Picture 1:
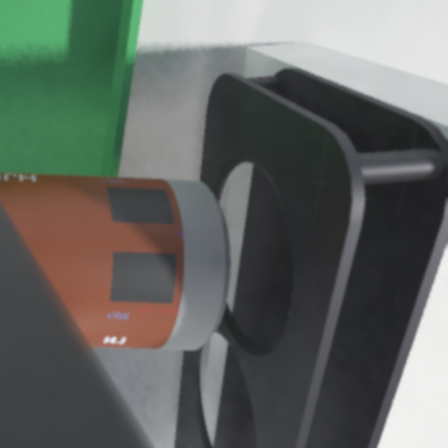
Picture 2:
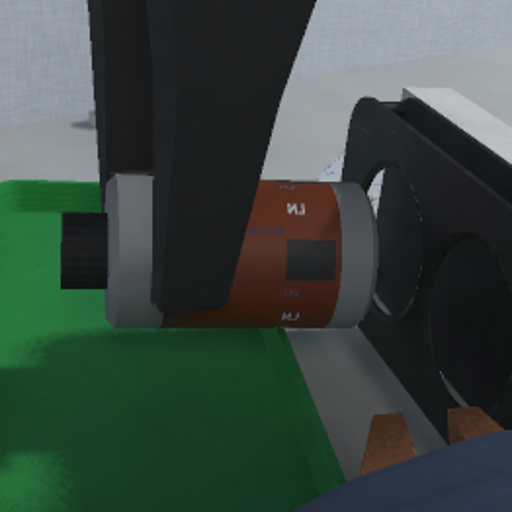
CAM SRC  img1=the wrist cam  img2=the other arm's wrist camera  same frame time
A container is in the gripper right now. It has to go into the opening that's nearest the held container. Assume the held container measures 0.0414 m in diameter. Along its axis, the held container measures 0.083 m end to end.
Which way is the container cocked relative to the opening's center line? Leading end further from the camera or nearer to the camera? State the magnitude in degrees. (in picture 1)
further, 3 degrees
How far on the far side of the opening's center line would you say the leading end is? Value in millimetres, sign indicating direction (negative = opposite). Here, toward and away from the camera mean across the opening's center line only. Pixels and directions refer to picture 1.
4.0
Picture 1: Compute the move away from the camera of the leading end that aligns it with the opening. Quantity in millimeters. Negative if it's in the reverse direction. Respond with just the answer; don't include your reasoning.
-4.0
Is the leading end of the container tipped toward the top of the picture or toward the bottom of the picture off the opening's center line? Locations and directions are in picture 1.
down
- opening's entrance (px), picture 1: [242, 254]
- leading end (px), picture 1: [197, 264]
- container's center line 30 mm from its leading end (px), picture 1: [75, 260]
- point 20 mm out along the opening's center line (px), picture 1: [158, 260]
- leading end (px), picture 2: [358, 255]
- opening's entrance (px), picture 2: [385, 241]
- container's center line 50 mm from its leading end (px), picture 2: [183, 252]
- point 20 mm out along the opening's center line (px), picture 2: [321, 243]
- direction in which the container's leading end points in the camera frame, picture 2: [0.97, 0.00, 0.24]
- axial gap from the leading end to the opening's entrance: 9.6 mm
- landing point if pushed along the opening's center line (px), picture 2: [388, 254]
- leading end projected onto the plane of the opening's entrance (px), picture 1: [237, 262]
